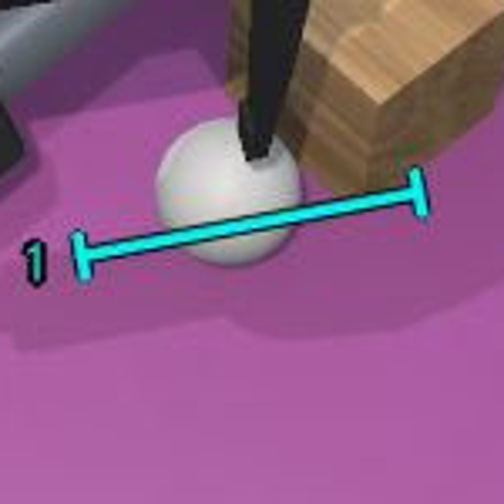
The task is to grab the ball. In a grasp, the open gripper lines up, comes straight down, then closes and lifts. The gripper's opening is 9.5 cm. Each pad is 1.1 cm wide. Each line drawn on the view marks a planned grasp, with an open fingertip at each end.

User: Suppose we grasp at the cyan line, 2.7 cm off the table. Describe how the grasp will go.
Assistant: It slips out of the fingers as they lift.
